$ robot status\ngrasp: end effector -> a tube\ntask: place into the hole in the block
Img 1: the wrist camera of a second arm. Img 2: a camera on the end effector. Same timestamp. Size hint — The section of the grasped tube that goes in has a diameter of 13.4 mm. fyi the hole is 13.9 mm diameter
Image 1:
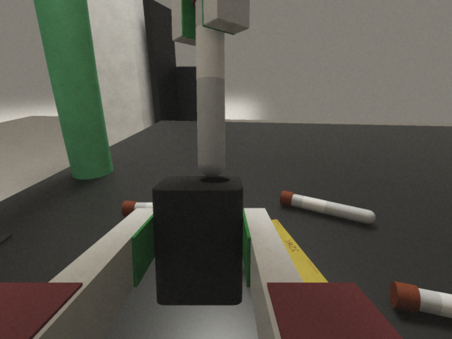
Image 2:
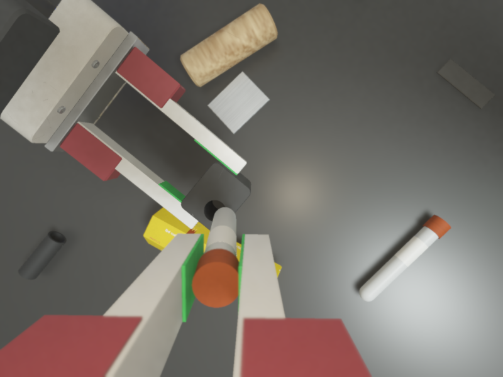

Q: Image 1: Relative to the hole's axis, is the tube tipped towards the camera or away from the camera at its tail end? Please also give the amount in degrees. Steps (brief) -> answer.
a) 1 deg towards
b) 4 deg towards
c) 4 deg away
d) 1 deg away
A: If it were straight, the tube would be seen about 80° from end-on
It's seen about 84° from end-on
Its tail end leans 84 - 80 = 4° away from the camera, so its leading end points towards the camera
So: c
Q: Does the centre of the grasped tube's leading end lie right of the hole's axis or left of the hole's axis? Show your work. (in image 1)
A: Leading end at [211, 176], hole at [215, 180]
Gap along the axis ≈ 0.2 mm
Pushed straight in, it lands at [211, 177]
Its miss has a component of 3.4 px left
Scale that way ≈ 2.11 px/mm
Offset = 3.4 / 2.11 = 1.6 mm
So: Left
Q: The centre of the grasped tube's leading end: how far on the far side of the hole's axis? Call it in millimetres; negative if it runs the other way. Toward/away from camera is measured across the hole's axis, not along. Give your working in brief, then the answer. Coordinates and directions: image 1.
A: Image 1: leading end at [211, 176], hole at [215, 180]
Image 2: leading end at [225, 215], hole at [214, 210]
Let g be the gap along the axis, d the offset away from image 1's camera, and s the offset to the right in image 1
s ≈ -1.6 mm
In image 1 it looks 1.6 mm out along the axis: 0.98 g + 0.19 d = 1.6
In image 2 it looks 7.0 mm across the axis (right is positive): 1.0 d - 0.09 s = 7.0
Solving: g = 0.3 mm, d = 6.9 mm
So: +6.9
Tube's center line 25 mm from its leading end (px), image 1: [211, 124]
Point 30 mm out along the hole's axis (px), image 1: [214, 113]
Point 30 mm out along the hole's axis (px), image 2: [208, 221]
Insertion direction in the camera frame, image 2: [0.00, -0.12, 0.99]
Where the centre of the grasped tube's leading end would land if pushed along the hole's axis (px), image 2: [225, 215]
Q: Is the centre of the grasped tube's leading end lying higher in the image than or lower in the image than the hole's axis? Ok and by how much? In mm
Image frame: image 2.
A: 2.9 mm lower
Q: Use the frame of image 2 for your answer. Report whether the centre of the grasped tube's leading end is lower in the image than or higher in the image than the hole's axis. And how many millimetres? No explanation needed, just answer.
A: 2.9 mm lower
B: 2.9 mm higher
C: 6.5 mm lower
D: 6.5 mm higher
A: A
